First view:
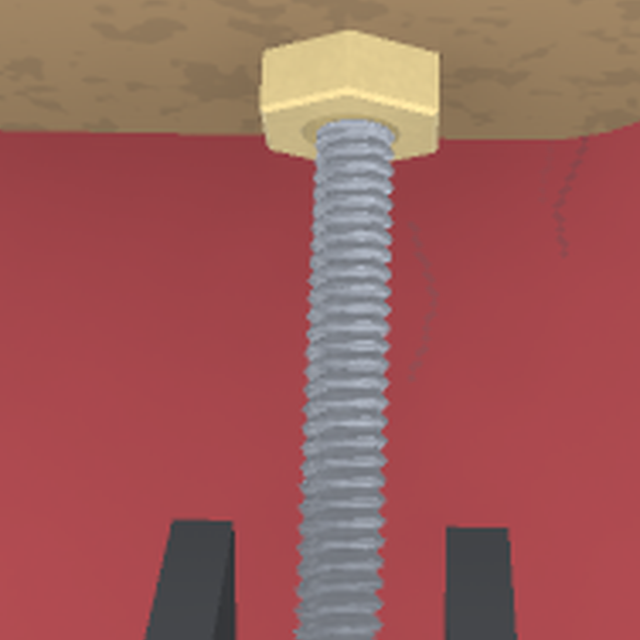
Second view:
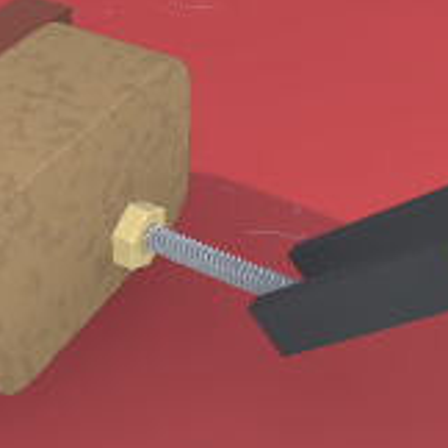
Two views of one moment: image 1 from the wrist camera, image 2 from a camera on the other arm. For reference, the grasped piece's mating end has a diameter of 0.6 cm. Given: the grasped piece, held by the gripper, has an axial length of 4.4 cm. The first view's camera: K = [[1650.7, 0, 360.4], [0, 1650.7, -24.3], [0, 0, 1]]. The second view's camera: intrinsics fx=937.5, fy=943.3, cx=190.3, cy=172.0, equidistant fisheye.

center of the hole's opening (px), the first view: [350, 133]
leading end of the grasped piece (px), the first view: [355, 133]
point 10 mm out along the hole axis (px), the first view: [345, 261]
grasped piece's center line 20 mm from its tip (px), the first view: [345, 401]
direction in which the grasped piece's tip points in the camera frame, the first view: [0.03, -0.88, 0.47]
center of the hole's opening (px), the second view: [149, 239]
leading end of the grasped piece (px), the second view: [150, 236]
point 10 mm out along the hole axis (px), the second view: [189, 255]
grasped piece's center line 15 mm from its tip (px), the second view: [212, 261]
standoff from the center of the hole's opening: 0 mm
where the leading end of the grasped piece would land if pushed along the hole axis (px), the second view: [150, 236]
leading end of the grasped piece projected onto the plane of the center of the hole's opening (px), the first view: [355, 131]
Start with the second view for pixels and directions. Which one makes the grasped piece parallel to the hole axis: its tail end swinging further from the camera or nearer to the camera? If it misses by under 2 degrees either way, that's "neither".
neither
